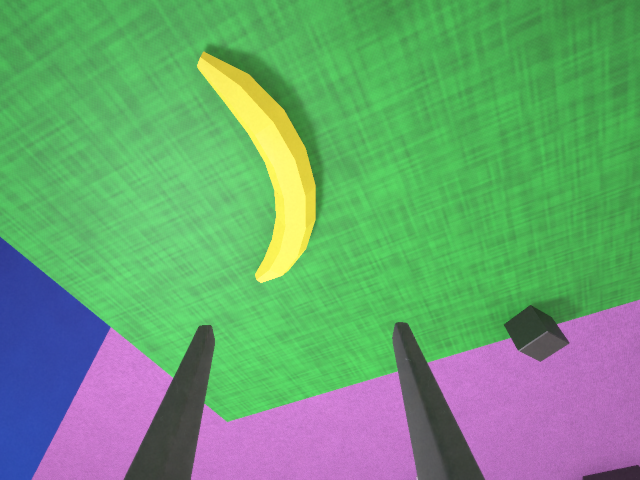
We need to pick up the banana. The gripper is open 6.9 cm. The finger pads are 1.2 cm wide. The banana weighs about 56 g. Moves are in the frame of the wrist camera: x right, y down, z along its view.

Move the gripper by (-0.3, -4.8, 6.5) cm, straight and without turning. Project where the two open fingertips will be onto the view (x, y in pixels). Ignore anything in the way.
(241, 217) and (365, 217)

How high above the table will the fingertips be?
4.7 cm

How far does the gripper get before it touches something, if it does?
All the way

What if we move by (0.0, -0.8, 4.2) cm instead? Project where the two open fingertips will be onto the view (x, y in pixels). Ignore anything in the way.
(237, 296) and (377, 294)

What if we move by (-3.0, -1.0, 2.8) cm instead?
(164, 297) and (316, 295)
